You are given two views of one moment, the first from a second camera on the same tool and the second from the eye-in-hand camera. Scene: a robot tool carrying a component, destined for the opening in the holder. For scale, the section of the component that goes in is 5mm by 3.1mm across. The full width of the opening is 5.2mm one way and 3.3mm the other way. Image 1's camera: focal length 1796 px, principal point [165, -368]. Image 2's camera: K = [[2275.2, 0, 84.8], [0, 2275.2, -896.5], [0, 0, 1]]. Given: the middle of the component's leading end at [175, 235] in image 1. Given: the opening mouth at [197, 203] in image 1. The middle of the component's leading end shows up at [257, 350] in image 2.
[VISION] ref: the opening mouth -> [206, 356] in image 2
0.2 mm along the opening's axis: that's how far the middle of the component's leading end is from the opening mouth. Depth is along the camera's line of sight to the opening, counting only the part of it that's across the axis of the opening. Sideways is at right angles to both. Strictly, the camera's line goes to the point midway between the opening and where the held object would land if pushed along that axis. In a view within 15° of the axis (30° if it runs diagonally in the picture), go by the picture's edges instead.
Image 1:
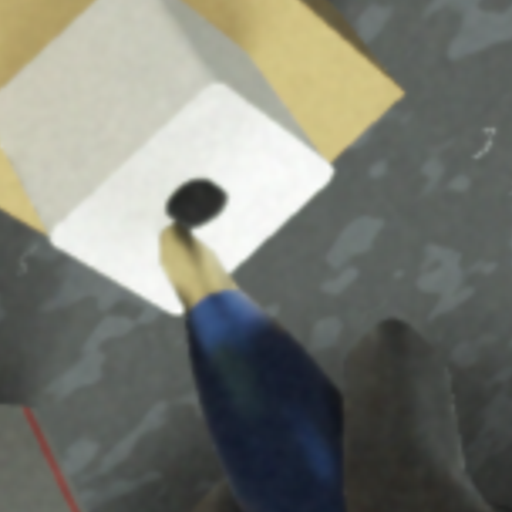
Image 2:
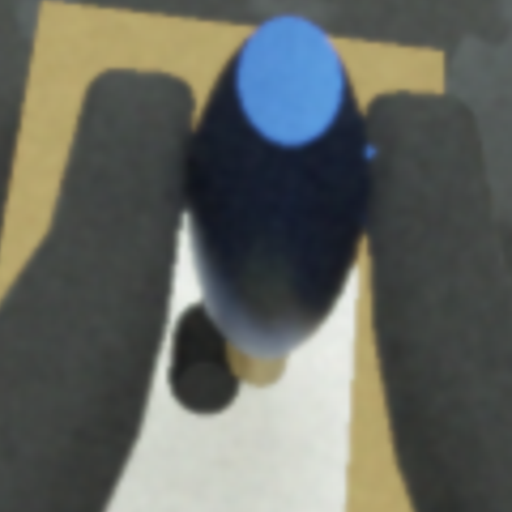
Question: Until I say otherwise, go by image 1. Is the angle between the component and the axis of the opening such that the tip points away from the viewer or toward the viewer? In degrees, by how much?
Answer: Away, 3°
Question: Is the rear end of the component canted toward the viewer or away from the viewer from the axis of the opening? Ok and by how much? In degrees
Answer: Toward, 3°
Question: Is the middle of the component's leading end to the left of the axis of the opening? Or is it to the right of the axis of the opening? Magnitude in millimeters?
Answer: Left, 2.4 mm
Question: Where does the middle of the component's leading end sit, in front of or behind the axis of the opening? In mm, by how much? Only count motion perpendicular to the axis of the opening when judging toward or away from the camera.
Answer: Behind, 1.2 mm
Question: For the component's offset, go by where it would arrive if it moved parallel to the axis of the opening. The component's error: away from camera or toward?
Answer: Away from the camera.
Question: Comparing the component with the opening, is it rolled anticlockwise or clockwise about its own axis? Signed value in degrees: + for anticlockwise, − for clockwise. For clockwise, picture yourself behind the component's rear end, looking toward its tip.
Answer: 2
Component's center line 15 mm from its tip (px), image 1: [275, 417]
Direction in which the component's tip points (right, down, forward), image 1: [-0.40, -0.46, 0.79]
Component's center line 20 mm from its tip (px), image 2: [276, 190]
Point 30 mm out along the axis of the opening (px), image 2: [217, 56]
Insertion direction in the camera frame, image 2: [0.02, 0.78, 0.63]
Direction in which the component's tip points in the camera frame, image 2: [0.01, 0.73, 0.68]
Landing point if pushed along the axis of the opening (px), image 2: [257, 352]
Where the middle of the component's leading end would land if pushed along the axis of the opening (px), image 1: [173, 232]
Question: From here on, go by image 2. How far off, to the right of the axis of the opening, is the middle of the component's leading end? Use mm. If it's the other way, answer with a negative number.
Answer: 2.6
